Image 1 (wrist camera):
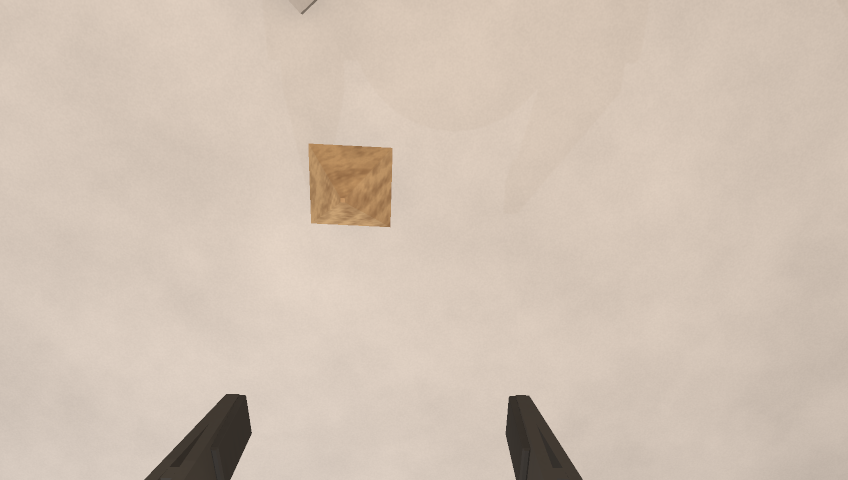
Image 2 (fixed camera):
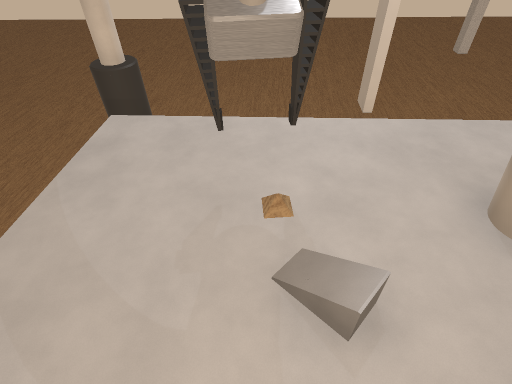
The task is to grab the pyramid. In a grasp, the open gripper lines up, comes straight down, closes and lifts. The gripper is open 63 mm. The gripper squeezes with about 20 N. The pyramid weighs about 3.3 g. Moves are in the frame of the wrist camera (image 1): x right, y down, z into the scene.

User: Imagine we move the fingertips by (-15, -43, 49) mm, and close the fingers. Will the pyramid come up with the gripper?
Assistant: No.
